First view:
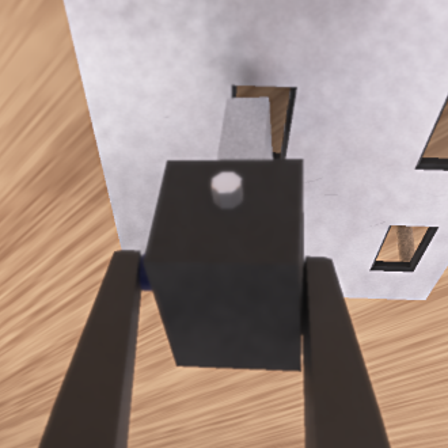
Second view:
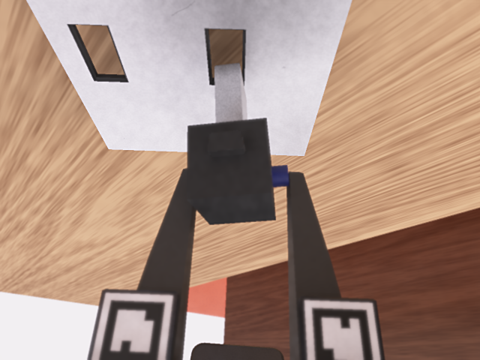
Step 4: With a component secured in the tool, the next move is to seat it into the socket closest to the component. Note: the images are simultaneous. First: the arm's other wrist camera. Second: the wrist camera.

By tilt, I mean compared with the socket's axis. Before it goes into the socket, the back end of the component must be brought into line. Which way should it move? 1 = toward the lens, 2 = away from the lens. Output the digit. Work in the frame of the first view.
2
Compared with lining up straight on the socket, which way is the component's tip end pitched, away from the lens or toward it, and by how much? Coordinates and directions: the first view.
Away from the lens, 9°
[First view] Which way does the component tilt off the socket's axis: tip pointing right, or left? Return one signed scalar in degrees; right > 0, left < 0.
4
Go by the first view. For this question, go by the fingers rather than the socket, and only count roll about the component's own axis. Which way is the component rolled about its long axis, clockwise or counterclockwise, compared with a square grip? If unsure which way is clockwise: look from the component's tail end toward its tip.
counterclockwise
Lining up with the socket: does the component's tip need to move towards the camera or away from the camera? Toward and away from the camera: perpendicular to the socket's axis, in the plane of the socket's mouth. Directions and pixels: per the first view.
away
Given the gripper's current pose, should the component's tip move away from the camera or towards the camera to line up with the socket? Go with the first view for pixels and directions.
away
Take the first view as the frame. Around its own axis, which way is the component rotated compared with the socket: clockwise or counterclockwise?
counterclockwise
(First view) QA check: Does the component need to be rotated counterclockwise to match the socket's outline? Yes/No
No
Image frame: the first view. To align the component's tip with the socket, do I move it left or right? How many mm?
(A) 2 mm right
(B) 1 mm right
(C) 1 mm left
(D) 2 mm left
A
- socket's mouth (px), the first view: (260, 128)
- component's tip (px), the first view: (251, 135)
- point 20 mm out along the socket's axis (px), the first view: (260, 209)
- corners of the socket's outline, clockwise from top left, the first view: (236, 89), (291, 90), (280, 162), (233, 160)
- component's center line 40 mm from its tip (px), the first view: (231, 304)
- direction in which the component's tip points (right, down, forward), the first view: [0.11, -0.78, 0.61]
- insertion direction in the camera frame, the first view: [0.03, -0.87, 0.49]
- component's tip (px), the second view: (231, 81)
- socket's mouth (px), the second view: (226, 59)
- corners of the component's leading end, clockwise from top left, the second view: (215, 65), (239, 62), (245, 95), (224, 98)
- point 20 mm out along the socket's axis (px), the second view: (222, 107)
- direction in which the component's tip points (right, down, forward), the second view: [-0.04, -0.94, 0.35]
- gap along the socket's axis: 5 mm
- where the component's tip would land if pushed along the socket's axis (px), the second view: (232, 69)
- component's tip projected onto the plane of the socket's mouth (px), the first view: (251, 114)
